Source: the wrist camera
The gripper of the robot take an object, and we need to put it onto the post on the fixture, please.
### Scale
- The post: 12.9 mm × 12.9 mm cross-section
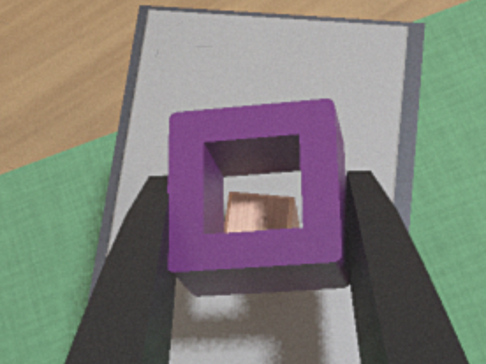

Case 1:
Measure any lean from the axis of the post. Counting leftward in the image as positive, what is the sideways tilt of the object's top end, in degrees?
4.2°
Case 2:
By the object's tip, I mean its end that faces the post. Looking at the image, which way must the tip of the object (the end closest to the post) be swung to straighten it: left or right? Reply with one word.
left
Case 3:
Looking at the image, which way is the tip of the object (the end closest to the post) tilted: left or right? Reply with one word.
right
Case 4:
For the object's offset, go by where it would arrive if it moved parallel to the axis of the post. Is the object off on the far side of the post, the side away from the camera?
No
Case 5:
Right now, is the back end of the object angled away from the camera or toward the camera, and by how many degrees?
Away from the camera, 3.5 degrees
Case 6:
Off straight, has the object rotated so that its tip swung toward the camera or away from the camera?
Toward the camera
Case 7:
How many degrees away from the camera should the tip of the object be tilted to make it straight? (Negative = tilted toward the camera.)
3.5°
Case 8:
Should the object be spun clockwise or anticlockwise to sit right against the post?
clockwise
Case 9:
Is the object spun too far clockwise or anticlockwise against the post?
anticlockwise
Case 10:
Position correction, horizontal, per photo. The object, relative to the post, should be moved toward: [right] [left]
Left
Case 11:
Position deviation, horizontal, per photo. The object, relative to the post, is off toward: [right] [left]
Right
